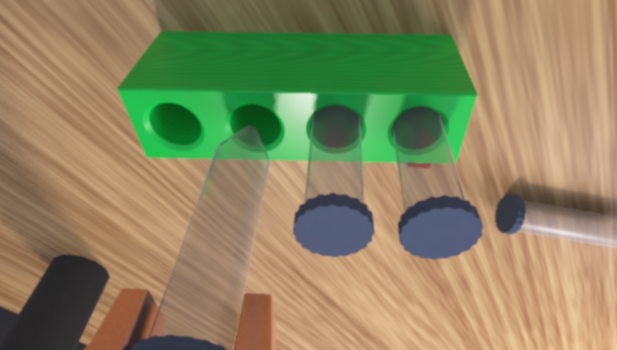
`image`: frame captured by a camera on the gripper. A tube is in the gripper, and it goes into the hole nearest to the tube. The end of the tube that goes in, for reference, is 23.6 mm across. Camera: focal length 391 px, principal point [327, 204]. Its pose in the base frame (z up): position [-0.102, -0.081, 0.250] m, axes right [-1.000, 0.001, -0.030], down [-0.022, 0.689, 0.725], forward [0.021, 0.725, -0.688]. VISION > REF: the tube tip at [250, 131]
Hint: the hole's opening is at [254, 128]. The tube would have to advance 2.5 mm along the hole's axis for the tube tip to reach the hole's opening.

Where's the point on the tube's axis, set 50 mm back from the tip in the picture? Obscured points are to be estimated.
[228, 209]

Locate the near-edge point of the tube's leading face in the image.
[251, 126]

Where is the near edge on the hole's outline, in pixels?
[260, 108]

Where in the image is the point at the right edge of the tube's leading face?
[256, 132]

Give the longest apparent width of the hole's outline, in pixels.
53 px

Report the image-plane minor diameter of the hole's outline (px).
41 px

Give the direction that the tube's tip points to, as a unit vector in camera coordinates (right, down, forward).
[0.03, -0.72, 0.69]

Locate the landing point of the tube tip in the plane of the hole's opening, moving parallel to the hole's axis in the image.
[251, 127]

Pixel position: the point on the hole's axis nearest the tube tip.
[254, 132]

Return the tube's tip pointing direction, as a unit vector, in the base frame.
[0.00, 0.00, -1.00]

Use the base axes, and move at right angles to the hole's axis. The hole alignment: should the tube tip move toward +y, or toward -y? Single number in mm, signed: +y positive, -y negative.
1

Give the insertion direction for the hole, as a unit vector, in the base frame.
[0.00, 0.00, -1.00]

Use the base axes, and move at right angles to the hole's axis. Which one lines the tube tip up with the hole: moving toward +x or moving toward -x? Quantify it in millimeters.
-x, 2 mm

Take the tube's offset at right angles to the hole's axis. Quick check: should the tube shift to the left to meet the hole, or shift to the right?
It should shift to the right.

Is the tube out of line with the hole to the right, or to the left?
left

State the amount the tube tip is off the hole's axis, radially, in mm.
2 mm

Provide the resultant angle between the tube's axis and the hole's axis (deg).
0.0°
